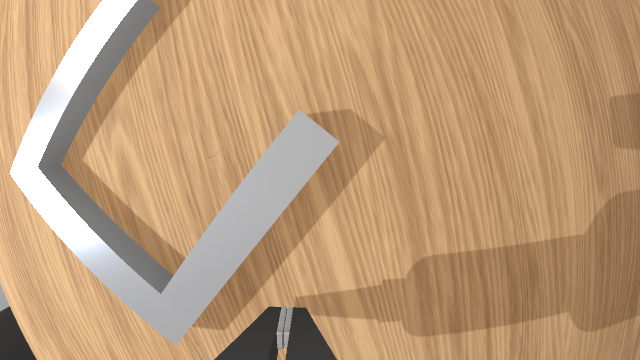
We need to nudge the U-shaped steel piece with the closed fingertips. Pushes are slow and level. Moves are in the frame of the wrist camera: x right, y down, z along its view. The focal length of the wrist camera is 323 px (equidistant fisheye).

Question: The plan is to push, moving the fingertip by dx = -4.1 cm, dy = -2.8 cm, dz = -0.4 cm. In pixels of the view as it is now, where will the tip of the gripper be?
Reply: (183, 246)

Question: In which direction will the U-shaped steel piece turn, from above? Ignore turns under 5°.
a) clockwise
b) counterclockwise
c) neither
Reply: c

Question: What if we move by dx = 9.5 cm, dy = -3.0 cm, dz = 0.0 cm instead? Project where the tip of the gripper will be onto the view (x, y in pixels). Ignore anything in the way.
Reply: (508, 235)

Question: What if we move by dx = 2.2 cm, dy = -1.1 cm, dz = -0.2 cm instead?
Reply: (342, 290)

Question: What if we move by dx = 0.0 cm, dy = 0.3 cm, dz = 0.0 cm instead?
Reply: (287, 321)
